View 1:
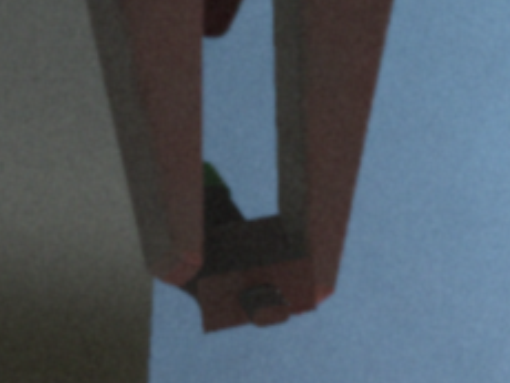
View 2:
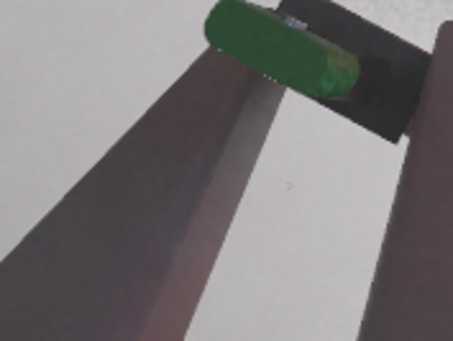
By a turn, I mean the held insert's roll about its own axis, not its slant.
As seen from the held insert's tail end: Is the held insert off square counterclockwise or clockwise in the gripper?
clockwise
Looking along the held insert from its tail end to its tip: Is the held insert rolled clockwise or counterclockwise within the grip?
clockwise
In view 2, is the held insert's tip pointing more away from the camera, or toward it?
away
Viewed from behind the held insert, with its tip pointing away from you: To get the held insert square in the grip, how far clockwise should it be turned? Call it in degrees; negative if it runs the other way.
-28
